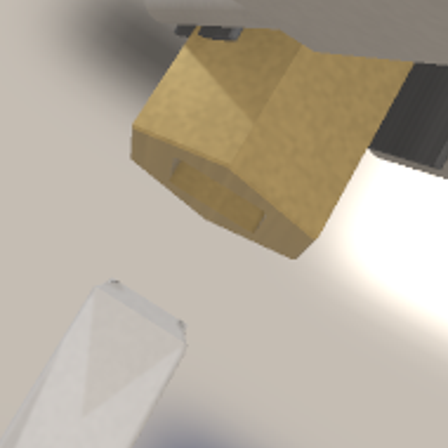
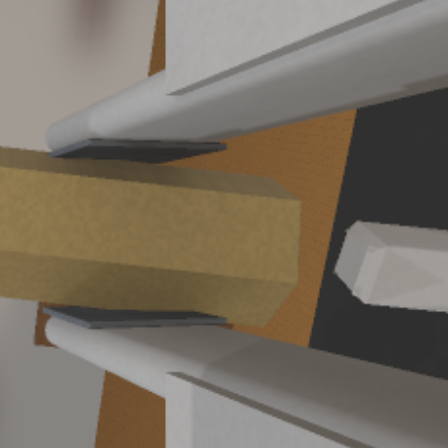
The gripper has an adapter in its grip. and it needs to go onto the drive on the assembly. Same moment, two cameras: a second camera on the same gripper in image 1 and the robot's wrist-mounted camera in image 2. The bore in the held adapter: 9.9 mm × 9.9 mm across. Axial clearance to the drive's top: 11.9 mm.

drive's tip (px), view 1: (149, 306)
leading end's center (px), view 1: (215, 196)
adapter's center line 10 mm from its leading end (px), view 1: (266, 112)
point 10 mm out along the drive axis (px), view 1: (204, 212)
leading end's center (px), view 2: (269, 251)
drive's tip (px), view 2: (350, 260)
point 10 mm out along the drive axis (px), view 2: (282, 253)
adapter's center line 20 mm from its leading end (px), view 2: (135, 235)
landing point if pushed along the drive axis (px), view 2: (350, 259)
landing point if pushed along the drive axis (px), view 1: (150, 306)
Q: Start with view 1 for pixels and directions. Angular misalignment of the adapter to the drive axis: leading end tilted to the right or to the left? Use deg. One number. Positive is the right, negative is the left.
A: -1
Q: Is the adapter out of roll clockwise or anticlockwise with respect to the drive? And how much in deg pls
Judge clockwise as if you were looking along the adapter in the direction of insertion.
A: 2 degrees anticlockwise
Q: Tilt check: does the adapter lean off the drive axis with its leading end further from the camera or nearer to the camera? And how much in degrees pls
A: 0 degrees
